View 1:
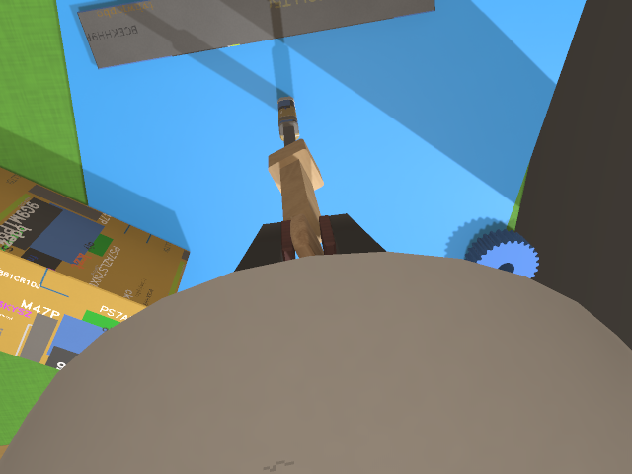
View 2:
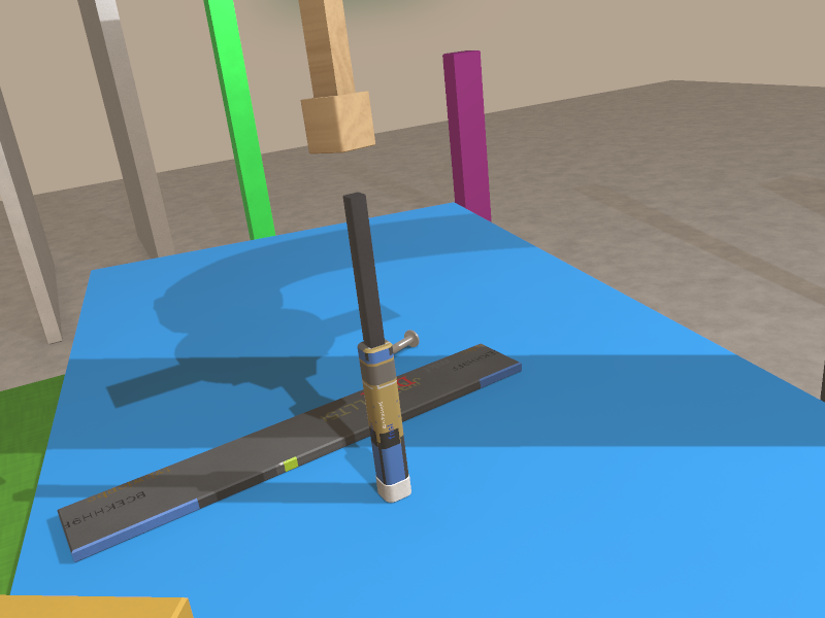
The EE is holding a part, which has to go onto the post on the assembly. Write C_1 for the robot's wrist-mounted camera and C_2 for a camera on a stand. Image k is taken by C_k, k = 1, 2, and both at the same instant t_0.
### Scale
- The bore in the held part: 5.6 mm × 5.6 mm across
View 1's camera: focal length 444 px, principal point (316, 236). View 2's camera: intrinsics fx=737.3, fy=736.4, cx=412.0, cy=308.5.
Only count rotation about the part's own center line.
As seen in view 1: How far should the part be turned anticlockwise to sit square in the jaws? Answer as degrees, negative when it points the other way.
-20

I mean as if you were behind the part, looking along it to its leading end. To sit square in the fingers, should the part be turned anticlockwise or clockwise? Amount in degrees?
clockwise, 20°

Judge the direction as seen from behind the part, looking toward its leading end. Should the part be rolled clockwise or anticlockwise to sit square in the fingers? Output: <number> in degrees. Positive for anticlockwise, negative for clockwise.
-20
